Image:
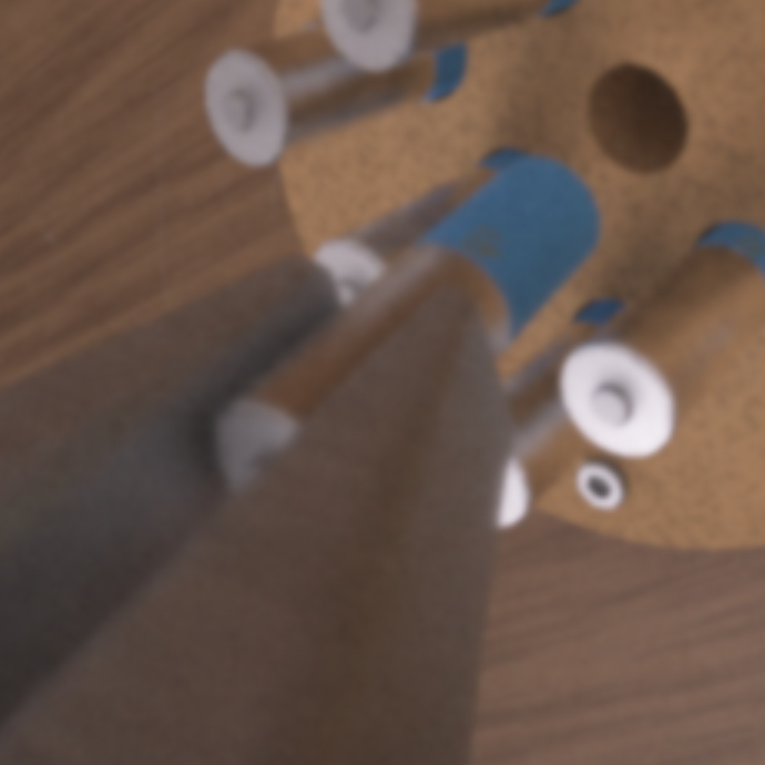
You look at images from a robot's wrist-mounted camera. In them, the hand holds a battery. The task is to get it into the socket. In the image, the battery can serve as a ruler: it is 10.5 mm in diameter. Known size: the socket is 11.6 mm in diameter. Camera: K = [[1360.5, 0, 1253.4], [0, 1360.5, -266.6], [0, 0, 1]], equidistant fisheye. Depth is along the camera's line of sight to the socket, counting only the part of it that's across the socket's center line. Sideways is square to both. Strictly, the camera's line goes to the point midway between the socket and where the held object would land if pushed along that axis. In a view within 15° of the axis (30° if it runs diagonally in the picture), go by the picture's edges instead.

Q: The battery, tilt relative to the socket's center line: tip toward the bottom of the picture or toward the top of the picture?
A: Up

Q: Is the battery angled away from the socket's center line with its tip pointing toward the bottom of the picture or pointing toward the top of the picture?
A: Up

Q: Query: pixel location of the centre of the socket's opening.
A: (636, 119)

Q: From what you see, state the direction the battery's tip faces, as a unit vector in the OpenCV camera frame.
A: [-0.05, -0.08, 1.00]

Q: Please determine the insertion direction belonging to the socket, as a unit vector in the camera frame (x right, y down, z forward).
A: [0.00, 0.02, 1.00]

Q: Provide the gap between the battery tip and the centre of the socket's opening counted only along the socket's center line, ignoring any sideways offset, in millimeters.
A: 20.6

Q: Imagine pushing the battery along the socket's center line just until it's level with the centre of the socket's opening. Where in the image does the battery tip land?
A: (644, 149)

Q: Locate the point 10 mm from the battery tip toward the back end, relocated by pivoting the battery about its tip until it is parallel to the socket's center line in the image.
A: (492, 245)

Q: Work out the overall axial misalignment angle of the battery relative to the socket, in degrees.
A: 6
